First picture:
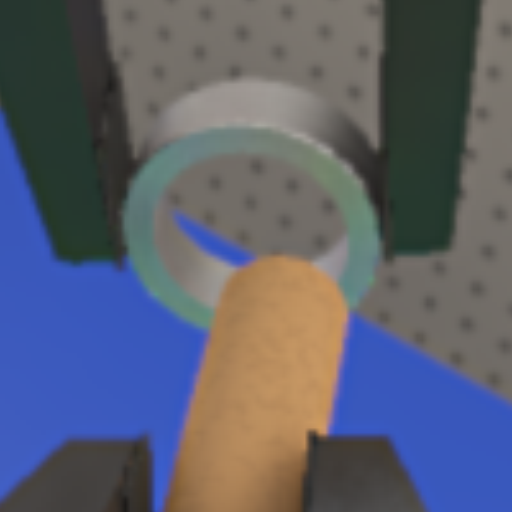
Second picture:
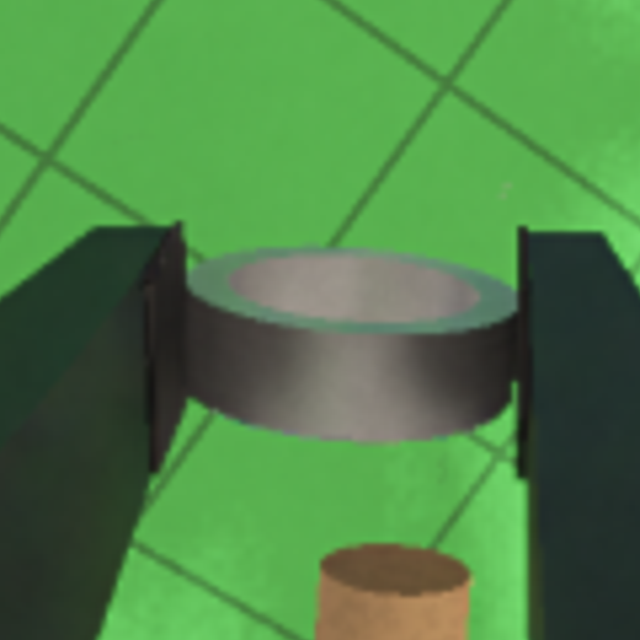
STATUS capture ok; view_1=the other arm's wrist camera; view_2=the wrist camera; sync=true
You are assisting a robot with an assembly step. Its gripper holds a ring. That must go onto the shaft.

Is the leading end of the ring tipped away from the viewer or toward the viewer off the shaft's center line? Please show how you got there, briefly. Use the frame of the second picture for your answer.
Leading end at (346, 389)
10 mm back along its center line: (355, 269)
If it were straight, that would be at (355, 268)
The difference has a component of 1.2 px toward the viewer
At about 2.51 px/mm, that's 1.2 / 2.51 = 0.5 mm
Its back end leans asin(0.5 / 10) = 3° that way, so its leading end points away from the viewer
Final answer: away
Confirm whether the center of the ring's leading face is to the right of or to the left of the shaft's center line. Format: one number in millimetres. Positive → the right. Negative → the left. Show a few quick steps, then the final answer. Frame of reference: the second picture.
Leading end at (346, 389), shaft at (395, 568)
Gap along the axis ≈ 14.7 mm
Pushed straight on, it lands at (334, 561)
Its miss has a component of 62.3 px to the left
Scale that way ≈ 12.09 px/mm
Offset = 62.3 / 12.09 = 5.2 mm
Final answer: -5.2
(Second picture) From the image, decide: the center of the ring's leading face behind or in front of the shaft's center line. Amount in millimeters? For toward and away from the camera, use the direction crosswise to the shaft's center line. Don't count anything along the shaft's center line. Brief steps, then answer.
The second picture: leading end at (346, 389), shaft at (395, 568)
The first picture: leading end at (250, 237), shaft at (282, 312)
Let g be the gap along the axis, d the offset away from the second picture's camera, and s the offset to the right in the second picture
s ≈ -5.2 mm
In the second picture it looks 14.0 mm out along the axis: 0.94 g + 0.33 d + 0.01 s = 14.0
In the first picture it looks 6.7 mm out along the axis: 0.56 g - 0.81 d + 0.17 s = 6.7
Solving: g = 14.7 mm, d = 0.8 mm
Final answer: behind, 0.8 mm
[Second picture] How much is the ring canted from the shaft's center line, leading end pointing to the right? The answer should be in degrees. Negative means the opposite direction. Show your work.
Leading end at (346, 389)
10 mm back along its center line: (355, 269)
If it were straight, that would be at (355, 268)
The difference has a component of 0.2 px to the left
At about 12.43 px/mm, that's 0.2 / 12.43 = 0.0 mm
Its back end leans asin(0.0 / 10) = 0° that way
Final answer: 0
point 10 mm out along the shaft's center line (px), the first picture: (294, 257)
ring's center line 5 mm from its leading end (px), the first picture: (256, 210)
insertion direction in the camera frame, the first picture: [-0.09, 0.61, -0.79]
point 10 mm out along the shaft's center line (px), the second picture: (405, 451)
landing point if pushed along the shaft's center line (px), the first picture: (230, 316)
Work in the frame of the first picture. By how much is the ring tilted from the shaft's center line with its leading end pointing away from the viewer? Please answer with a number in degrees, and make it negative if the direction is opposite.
+3
